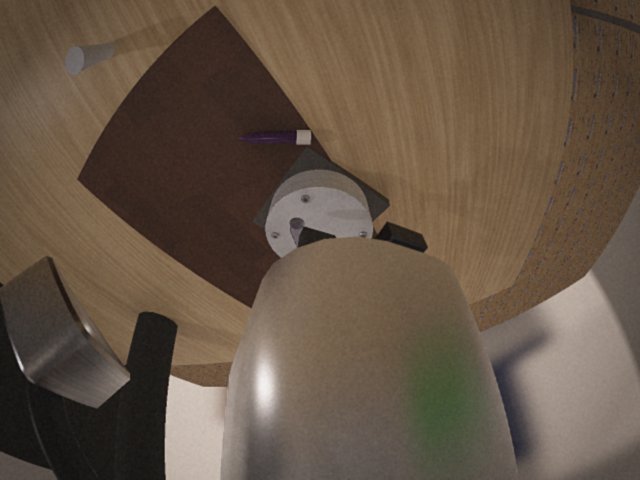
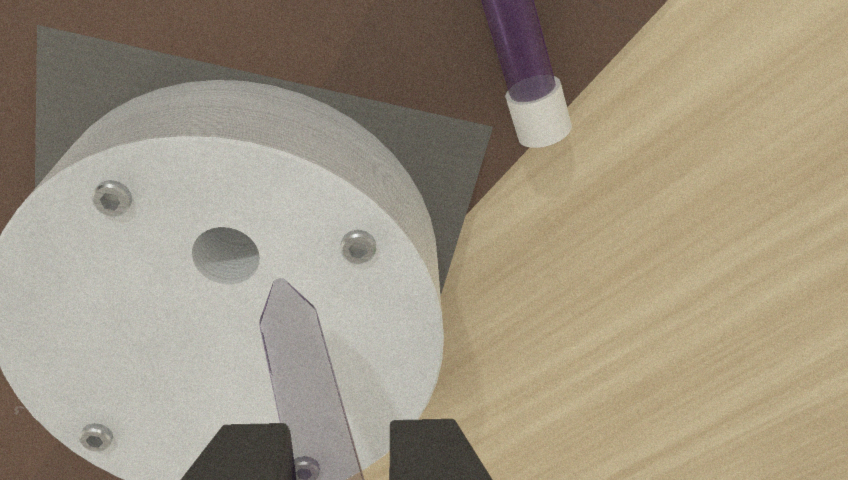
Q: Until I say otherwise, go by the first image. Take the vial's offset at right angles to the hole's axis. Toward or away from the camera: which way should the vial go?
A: Away from the camera
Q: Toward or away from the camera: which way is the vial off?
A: Toward the camera
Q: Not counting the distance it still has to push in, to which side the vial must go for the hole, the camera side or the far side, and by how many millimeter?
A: To the far side, 13 mm.
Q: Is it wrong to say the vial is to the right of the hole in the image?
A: Yes
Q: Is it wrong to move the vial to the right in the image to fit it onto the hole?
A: No
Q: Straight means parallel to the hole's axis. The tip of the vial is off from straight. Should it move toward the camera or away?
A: toward
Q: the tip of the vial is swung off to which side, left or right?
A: left
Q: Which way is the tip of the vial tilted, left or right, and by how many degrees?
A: Left, 16 degrees
